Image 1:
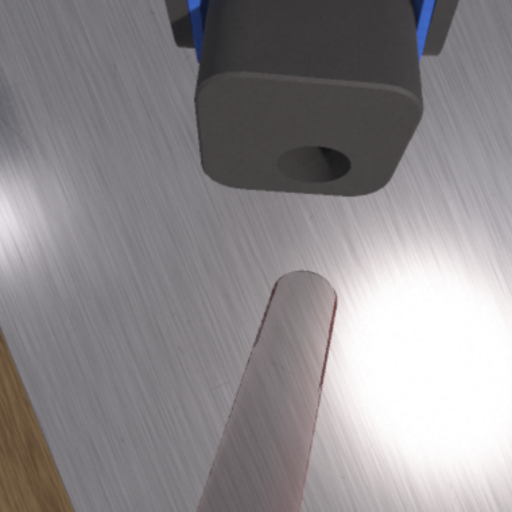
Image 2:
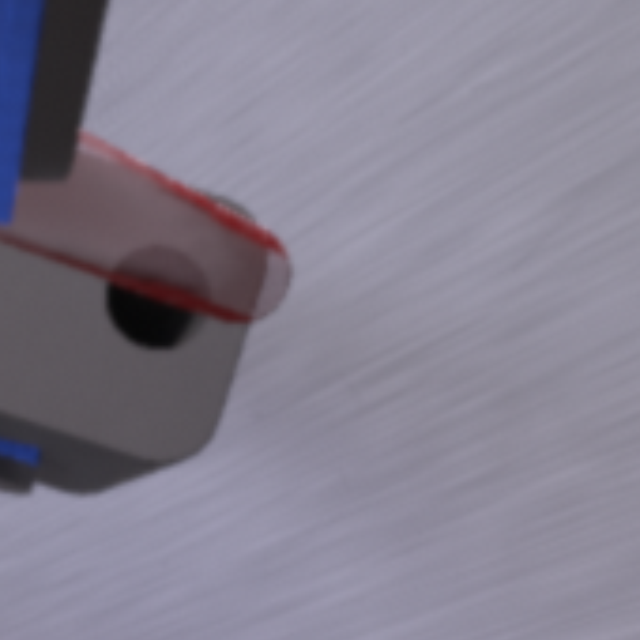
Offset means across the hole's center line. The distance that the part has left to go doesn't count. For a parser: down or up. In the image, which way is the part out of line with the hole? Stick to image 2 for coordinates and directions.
down

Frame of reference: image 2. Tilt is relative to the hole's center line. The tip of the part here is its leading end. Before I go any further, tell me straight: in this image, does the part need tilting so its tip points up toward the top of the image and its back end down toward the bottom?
No

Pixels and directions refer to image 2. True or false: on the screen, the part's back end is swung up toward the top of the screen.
False

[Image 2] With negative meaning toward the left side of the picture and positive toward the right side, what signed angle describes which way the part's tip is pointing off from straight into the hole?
+34°

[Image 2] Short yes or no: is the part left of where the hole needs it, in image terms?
No

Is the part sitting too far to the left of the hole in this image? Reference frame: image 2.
No
